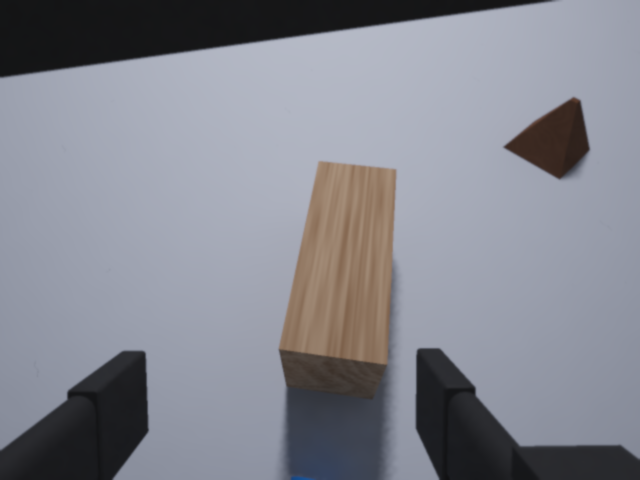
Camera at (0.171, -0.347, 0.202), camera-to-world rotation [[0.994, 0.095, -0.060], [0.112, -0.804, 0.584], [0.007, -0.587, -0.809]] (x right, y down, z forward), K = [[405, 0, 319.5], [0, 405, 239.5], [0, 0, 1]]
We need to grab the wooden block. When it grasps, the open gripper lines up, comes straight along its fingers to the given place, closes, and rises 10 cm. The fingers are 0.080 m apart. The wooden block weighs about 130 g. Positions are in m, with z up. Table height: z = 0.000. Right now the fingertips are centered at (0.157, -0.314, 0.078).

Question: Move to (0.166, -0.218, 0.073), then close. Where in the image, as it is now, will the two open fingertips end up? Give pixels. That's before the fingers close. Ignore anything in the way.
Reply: (248, 176) and (427, 175)

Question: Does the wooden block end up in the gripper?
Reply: No.

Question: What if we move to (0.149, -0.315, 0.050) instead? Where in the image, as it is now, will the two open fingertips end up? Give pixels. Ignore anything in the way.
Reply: (150, 414) and (376, 412)

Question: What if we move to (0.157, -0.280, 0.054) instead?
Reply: (198, 321) and (401, 319)
